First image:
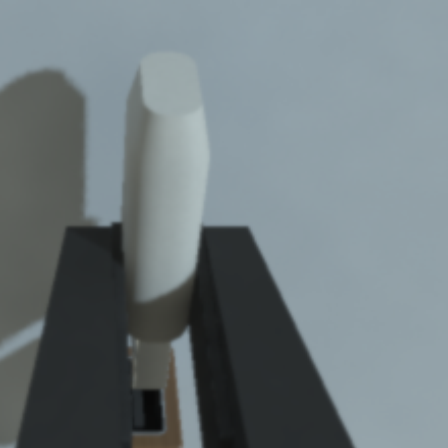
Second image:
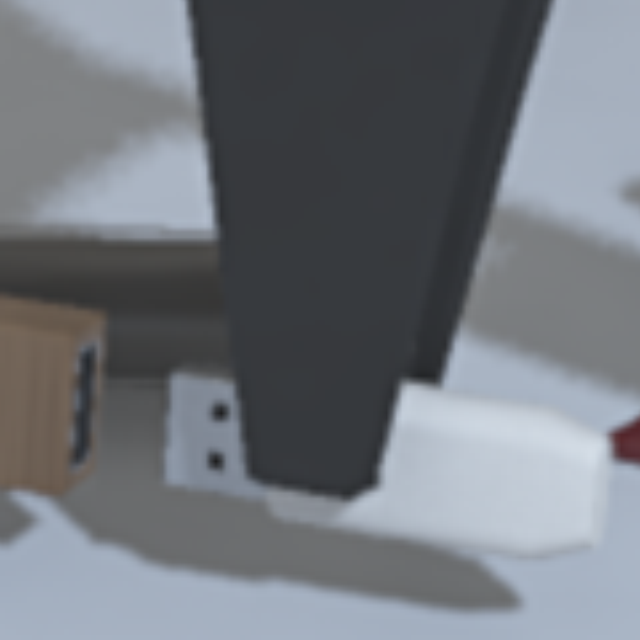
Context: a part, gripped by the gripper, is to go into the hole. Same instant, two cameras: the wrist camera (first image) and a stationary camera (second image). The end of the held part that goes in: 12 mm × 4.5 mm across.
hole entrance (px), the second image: (84, 405)
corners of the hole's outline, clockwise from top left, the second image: (79, 353), (97, 340), (88, 457), (70, 471)
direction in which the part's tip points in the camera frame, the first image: [0.00, 0.74, 0.67]
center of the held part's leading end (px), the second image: (173, 421)
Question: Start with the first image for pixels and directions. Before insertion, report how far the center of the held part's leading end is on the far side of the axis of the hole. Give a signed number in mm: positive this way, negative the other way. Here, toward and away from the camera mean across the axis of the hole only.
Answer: 0.1
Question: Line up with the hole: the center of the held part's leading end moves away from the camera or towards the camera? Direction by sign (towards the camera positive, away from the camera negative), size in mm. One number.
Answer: 0.1
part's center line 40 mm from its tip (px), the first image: (166, 128)
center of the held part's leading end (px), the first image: (147, 352)
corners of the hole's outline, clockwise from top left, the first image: (124, 358), (158, 358), (164, 432), (127, 432)
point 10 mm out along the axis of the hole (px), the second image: (175, 420)
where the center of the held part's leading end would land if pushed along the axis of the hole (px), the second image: (84, 407)
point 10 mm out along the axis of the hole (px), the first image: (147, 352)
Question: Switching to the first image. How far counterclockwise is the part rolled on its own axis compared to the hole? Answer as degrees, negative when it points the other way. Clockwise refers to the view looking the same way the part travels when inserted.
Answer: 0
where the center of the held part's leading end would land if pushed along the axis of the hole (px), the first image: (143, 393)
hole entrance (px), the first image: (143, 394)
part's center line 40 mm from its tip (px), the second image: (544, 484)
